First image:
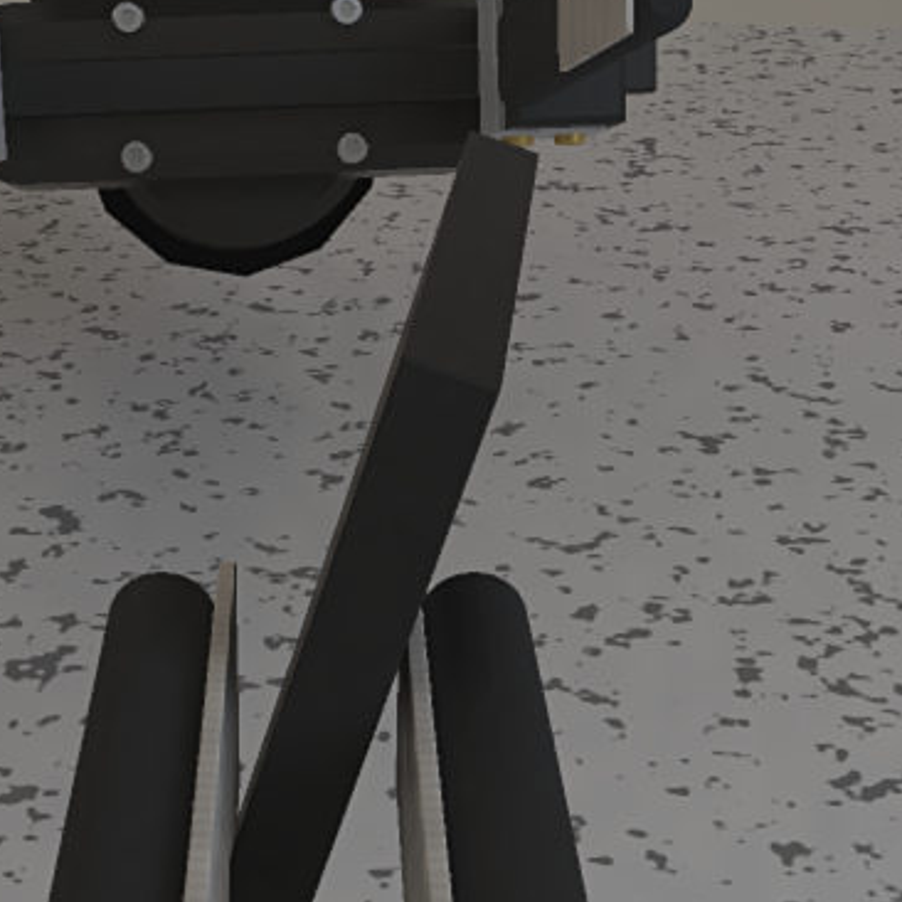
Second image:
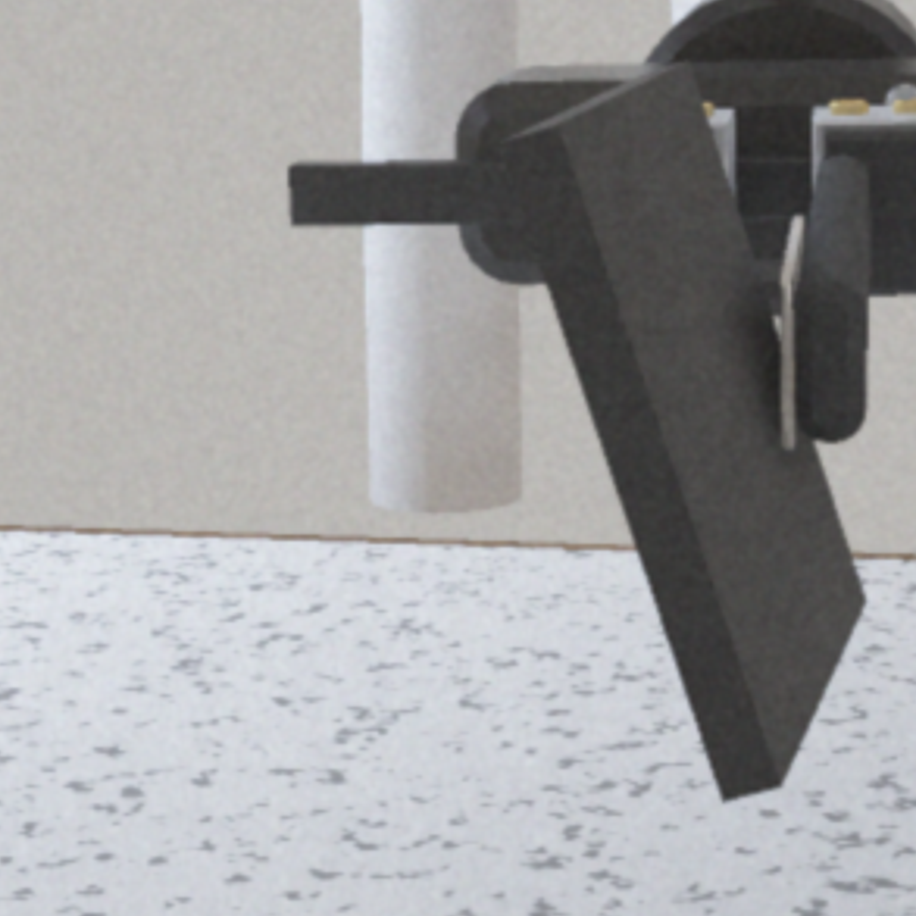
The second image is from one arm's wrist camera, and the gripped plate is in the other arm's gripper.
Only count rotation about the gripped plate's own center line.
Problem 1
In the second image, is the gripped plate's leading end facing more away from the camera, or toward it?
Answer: Toward

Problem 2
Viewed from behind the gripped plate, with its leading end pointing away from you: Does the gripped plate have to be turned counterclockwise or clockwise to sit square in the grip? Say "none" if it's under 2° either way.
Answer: Counterclockwise

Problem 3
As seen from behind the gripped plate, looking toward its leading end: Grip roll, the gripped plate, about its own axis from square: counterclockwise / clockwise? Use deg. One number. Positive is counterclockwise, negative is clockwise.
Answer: -17.2

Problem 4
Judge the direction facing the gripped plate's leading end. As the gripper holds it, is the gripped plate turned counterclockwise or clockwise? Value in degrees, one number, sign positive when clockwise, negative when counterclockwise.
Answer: -17.2

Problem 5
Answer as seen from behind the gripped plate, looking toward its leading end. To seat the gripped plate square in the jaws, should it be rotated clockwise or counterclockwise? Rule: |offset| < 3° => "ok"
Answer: Counterclockwise
